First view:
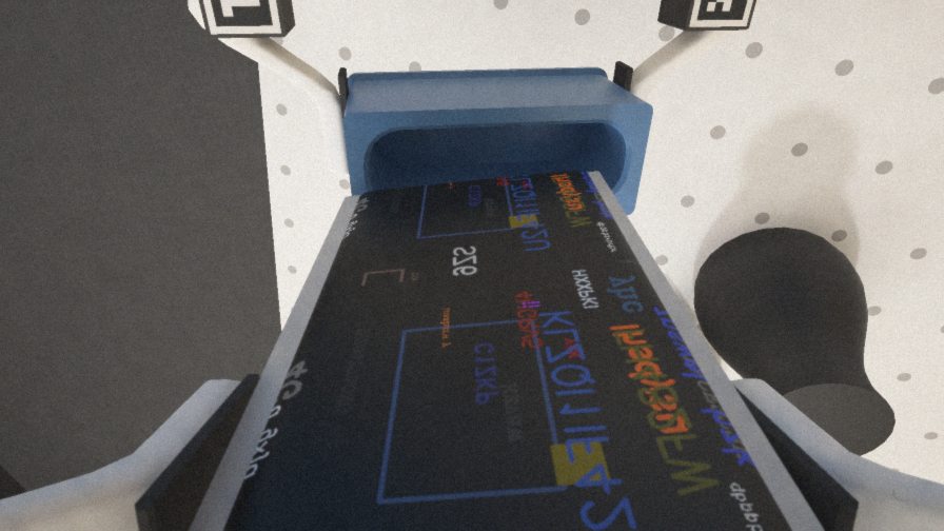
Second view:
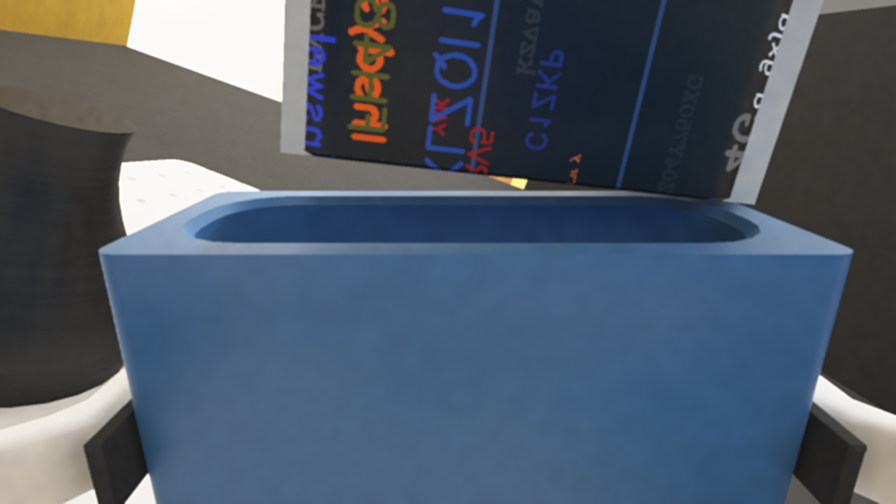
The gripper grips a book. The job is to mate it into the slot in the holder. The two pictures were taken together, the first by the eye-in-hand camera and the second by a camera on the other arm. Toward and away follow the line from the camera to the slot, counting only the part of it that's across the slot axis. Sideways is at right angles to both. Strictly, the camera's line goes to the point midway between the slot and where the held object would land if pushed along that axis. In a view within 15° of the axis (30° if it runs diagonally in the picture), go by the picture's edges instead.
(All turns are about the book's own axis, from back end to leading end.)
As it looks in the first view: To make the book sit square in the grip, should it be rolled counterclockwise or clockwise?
Clockwise
